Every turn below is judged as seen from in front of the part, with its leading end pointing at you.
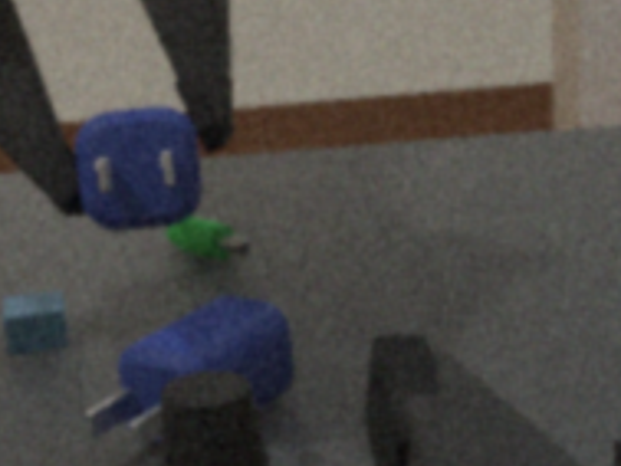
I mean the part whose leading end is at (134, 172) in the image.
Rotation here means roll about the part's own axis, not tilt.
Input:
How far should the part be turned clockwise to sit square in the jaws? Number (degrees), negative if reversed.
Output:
-20
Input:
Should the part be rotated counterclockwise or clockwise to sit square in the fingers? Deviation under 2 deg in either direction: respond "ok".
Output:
counterclockwise
